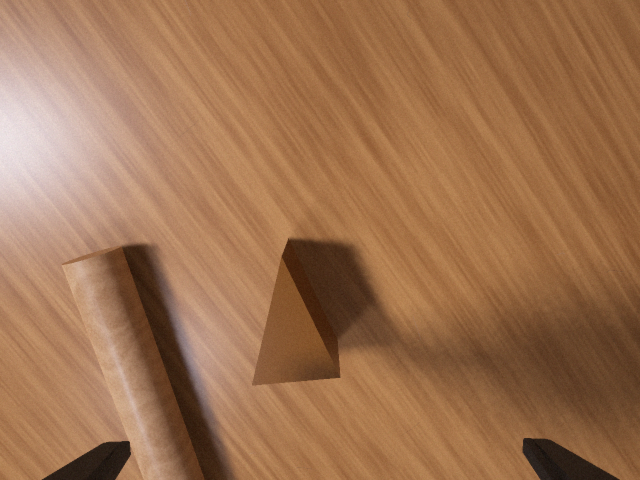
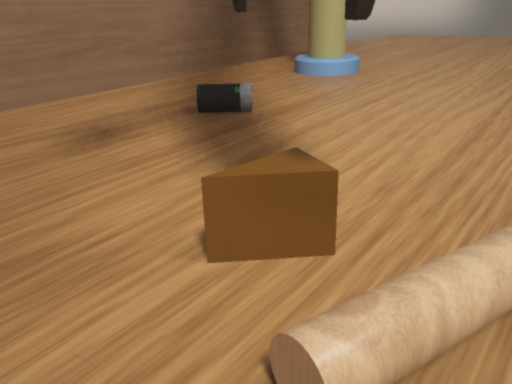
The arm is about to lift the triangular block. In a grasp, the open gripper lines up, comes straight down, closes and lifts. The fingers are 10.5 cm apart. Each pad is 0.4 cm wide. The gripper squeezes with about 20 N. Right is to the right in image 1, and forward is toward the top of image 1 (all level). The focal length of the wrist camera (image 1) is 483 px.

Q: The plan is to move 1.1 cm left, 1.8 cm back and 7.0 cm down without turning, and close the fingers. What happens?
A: The fingers miss it, and close on air.
